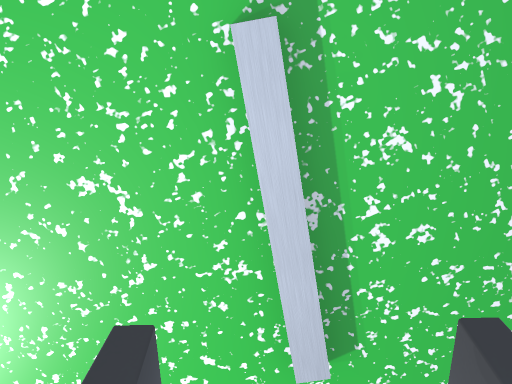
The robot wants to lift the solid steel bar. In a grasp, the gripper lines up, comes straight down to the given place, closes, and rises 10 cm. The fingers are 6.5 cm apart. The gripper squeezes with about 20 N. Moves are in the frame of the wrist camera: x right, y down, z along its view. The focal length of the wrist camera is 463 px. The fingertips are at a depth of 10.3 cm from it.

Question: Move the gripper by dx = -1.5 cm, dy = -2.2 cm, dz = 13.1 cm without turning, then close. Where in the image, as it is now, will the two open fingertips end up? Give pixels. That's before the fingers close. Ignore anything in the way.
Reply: [183, 222] and [312, 220]

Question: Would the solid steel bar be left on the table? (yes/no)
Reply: no

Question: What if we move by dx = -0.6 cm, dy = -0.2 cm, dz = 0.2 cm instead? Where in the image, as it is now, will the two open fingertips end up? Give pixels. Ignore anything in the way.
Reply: [133, 349] and [421, 343]

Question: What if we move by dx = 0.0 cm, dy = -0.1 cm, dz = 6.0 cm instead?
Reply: [194, 296] and [379, 292]

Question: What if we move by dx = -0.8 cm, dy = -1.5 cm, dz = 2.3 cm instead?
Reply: [146, 275] and [385, 270]

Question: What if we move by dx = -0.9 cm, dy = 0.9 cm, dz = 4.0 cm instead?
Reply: [155, 344] and [367, 339]
